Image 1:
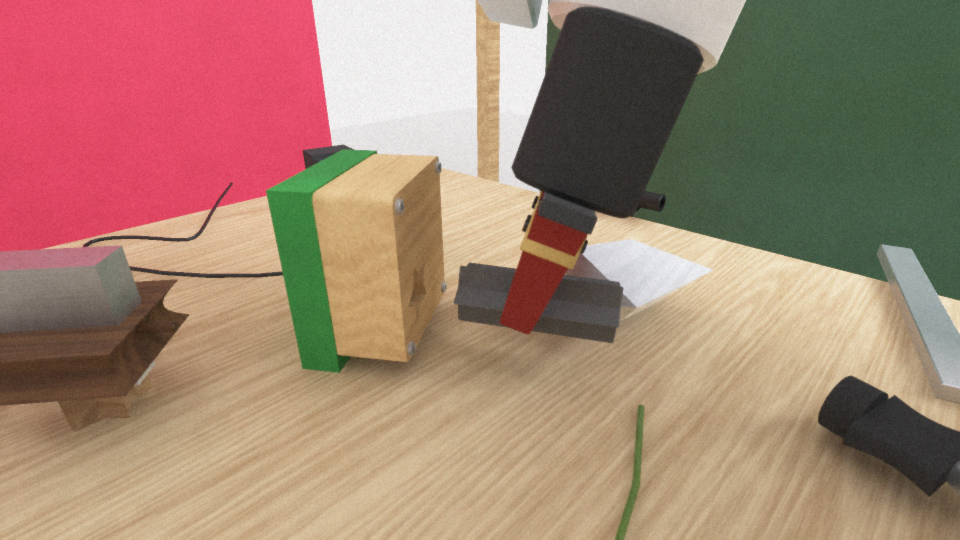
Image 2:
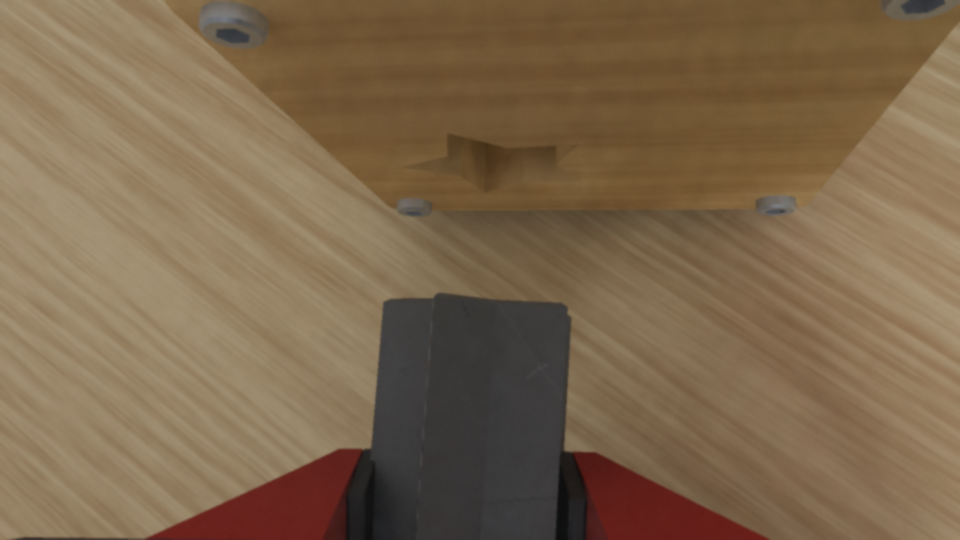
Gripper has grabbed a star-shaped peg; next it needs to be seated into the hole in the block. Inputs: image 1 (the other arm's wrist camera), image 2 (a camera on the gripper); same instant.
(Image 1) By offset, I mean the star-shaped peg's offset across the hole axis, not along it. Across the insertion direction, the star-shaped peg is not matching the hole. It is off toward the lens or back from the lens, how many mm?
Toward the lens, 2.1 mm.

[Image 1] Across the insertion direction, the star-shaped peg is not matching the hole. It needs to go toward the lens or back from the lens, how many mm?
Back from the lens, 2.1 mm.

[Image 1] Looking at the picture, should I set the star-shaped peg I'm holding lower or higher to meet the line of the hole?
lower

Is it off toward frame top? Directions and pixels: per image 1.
Yes

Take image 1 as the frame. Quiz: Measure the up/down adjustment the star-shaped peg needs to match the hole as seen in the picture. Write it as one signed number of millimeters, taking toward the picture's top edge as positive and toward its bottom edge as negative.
-2.2 mm

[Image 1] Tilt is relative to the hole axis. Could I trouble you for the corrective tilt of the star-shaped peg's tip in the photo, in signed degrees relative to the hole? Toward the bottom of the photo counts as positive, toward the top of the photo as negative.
+3°
